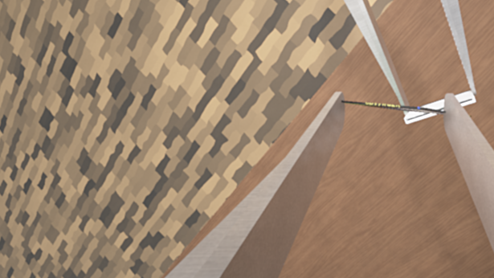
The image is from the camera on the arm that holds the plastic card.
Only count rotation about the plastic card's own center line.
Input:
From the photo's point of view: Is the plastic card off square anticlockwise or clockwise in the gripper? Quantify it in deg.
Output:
6° clockwise
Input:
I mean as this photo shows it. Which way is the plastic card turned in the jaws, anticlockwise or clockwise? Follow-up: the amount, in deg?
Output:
6° clockwise
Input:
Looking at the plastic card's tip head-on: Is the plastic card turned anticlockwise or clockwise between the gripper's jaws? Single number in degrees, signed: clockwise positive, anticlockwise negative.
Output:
-6
